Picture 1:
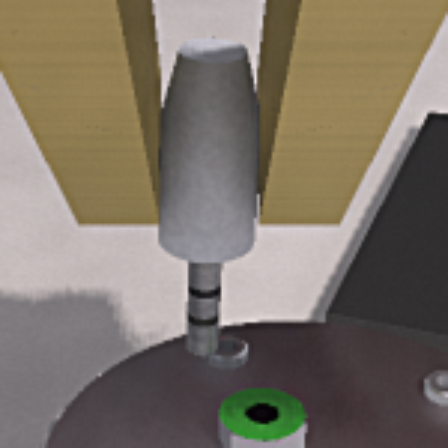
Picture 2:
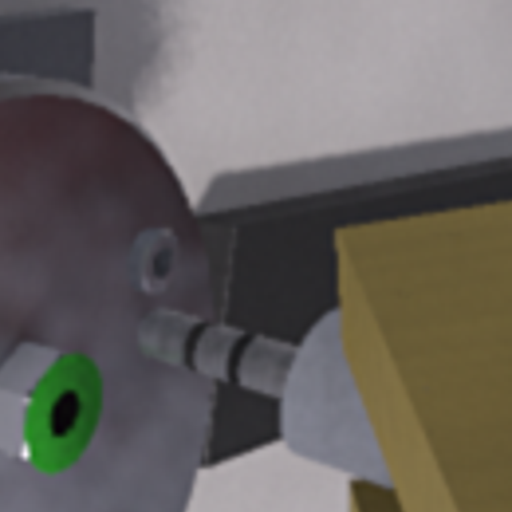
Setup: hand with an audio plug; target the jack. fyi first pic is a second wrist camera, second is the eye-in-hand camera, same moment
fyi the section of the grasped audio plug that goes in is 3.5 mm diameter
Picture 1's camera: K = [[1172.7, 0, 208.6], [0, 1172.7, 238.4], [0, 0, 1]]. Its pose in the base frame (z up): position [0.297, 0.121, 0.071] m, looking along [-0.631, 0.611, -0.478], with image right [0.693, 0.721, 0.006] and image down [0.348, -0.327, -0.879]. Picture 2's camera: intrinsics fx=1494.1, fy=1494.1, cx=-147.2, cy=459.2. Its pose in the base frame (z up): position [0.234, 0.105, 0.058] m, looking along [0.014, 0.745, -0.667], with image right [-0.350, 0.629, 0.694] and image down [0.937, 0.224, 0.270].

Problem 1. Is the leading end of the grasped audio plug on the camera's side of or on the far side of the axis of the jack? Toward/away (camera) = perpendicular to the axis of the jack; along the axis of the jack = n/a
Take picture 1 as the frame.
far side
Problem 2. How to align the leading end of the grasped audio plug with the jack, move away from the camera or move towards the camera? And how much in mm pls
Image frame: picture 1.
towards, 3.6 mm
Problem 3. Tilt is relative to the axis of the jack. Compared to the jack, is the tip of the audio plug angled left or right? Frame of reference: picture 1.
Left.
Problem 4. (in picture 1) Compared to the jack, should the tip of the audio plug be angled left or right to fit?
Right.
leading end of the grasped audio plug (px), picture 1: [201, 349]
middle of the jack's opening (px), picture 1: [262, 413]
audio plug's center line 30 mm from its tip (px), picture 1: [211, 94]
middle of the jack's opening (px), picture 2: [64, 413]
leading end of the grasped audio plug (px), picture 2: [148, 329]
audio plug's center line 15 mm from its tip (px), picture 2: [338, 387]
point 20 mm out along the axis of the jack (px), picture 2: [304, 489]
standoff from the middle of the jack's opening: 5.7 mm
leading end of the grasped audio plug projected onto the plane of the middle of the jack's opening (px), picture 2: [84, 313]
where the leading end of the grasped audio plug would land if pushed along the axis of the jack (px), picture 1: [201, 392]
